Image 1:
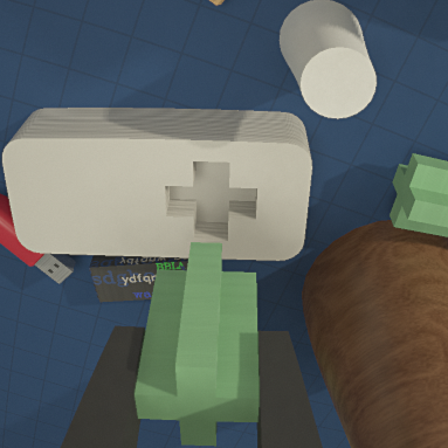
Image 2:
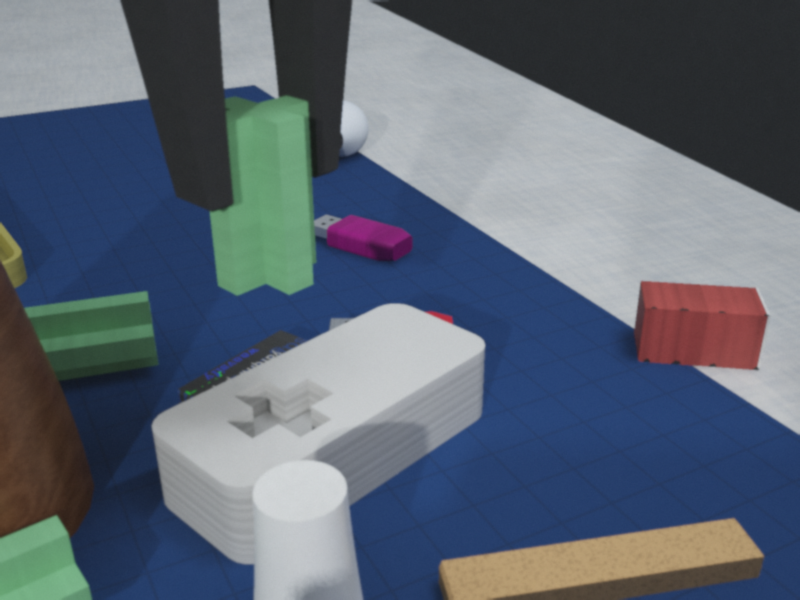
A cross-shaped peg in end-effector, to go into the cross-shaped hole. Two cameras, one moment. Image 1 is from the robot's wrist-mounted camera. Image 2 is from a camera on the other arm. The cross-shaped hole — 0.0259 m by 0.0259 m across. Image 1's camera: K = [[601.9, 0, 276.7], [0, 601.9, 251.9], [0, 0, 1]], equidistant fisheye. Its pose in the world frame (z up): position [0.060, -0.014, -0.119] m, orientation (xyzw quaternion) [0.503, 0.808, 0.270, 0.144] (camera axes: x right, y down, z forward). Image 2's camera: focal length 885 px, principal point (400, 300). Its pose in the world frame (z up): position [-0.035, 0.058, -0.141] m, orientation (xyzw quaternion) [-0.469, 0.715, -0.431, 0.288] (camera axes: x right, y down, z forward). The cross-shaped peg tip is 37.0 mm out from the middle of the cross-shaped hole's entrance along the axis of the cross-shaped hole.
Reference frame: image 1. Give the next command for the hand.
It's lined up and straight, so slide it straight in.
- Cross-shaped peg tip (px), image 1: (206, 283)
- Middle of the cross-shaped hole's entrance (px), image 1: (210, 202)
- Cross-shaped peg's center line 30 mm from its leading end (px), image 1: (199, 378)
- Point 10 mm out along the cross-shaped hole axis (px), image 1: (209, 221)
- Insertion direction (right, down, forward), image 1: [-0.04, -0.58, 0.81]
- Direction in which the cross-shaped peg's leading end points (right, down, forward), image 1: [-0.04, -0.58, 0.82]
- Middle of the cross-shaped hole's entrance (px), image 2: (281, 407)
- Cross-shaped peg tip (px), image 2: (268, 273)
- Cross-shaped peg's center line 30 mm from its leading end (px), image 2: (257, 146)
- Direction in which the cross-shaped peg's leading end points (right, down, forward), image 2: [0.00, 0.88, 0.47]
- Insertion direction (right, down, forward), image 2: [0.01, 0.89, 0.46]
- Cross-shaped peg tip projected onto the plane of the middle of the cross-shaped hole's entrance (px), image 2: (279, 409)
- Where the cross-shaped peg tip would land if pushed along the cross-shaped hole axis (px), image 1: (213, 201)
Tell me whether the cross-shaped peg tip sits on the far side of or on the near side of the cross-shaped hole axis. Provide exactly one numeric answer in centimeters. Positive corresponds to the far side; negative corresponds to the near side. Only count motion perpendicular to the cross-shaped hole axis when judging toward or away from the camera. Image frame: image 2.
-0.09
